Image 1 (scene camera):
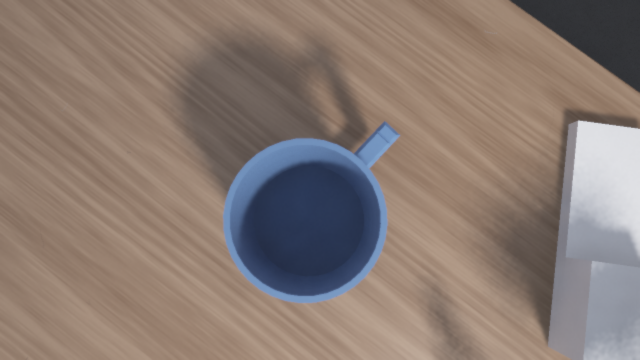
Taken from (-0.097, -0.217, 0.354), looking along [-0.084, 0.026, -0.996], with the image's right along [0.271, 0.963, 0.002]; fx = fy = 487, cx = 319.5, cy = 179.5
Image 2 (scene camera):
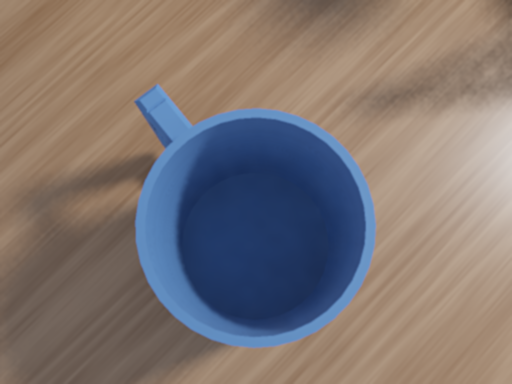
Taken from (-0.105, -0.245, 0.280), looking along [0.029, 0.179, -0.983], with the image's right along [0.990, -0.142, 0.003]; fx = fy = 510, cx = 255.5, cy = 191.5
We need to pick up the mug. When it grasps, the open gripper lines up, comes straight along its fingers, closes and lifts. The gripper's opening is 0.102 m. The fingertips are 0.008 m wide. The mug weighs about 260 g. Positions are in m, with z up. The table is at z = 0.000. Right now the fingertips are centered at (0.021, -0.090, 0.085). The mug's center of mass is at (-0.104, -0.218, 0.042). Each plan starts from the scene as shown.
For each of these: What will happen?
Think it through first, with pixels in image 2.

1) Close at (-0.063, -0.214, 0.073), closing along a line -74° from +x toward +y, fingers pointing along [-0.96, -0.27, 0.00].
Open fingertips: (293, 87) and (400, 311)
Their height above the table: 0.073 m
Way in: clear.
The fingers overlap it by 0.003 m from their tips.
They only catch its edge, so the first finger pushes it aside.
Answer: A finger catches its edge, and pushes it aside.

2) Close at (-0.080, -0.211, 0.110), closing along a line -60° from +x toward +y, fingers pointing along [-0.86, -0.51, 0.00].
Open fingertips: (219, 66) and (409, 295)
Their height above the table: 0.110 m
Way in: clear.
Between the pads: nothing. They close 0.007 m to the side of it.
Answer: The fingers miss it, and close on air.
